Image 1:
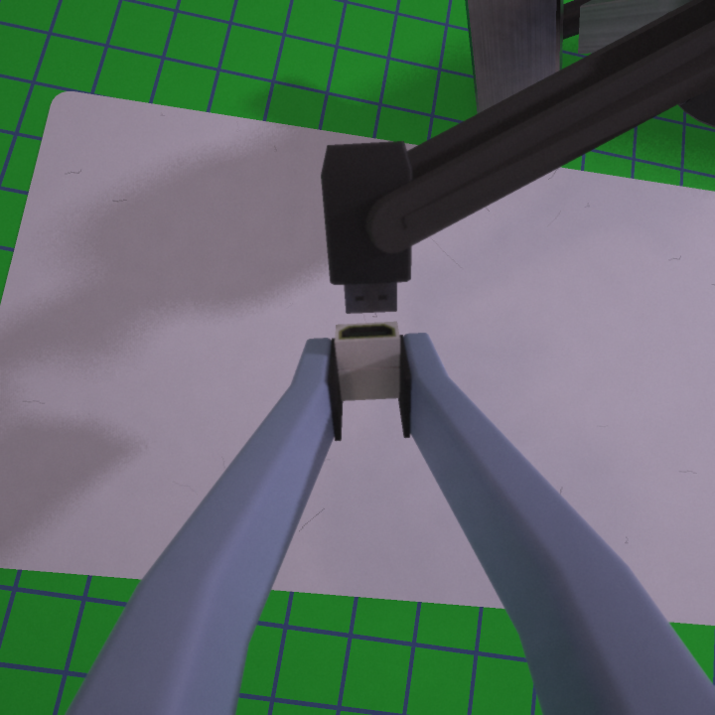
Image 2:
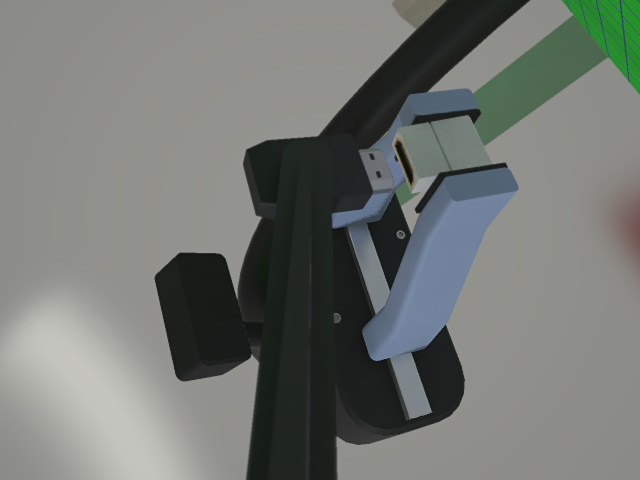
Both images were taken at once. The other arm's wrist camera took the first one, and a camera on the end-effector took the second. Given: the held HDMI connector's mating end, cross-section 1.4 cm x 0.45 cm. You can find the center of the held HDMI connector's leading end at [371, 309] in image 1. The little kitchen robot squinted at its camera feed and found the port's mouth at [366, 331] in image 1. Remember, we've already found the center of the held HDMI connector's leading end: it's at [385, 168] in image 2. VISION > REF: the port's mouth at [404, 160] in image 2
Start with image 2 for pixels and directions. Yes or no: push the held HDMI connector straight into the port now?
No. Tilt the held HDMI connector's tail end 4° toward the bottom of the picture and 9° further from the camera, pivoting on its tip. Shift the held HDMI connector 1.1 mm toward the top of the picture and 1.2 mm further from the camera. Then guide it straight in.
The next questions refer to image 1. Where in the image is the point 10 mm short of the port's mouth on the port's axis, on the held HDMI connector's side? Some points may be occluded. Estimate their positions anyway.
[365, 301]
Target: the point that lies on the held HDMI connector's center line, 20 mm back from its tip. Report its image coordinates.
[368, 236]
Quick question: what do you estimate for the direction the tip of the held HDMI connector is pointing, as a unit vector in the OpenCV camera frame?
[0.05, 0.89, 0.46]
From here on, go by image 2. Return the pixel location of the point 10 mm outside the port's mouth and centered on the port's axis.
[373, 166]
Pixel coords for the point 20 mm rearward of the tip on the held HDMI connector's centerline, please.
[322, 175]
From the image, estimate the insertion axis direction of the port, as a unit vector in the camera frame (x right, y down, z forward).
[0.96, -0.20, 0.19]
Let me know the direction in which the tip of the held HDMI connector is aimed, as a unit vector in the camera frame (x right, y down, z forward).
[0.93, -0.13, 0.35]
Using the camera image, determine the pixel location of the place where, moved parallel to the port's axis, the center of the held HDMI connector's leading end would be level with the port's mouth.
[406, 164]
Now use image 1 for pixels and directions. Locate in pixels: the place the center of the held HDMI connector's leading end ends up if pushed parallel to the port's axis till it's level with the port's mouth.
[372, 330]
